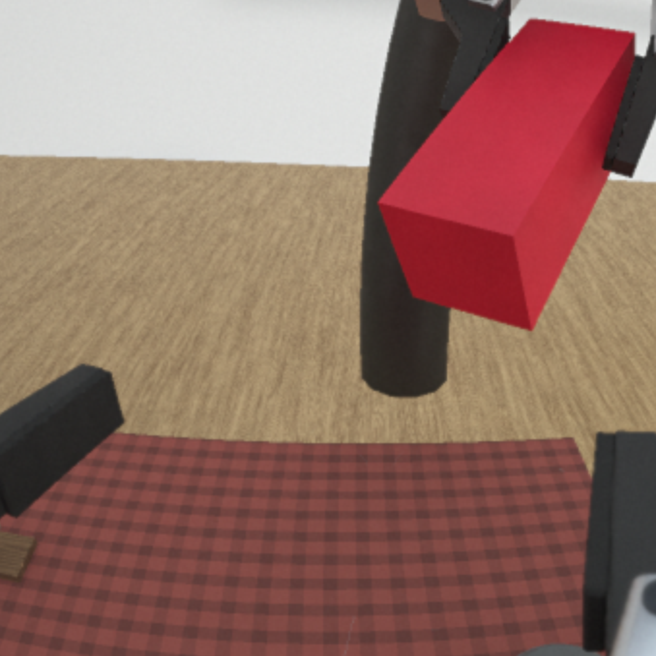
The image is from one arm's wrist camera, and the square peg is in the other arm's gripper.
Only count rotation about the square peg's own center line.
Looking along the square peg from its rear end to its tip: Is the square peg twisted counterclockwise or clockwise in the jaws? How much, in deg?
Clockwise, 14 degrees
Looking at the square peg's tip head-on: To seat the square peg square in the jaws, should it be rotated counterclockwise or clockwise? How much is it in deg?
Clockwise, 14 degrees
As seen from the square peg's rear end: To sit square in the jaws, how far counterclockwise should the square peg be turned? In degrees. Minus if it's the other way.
+14
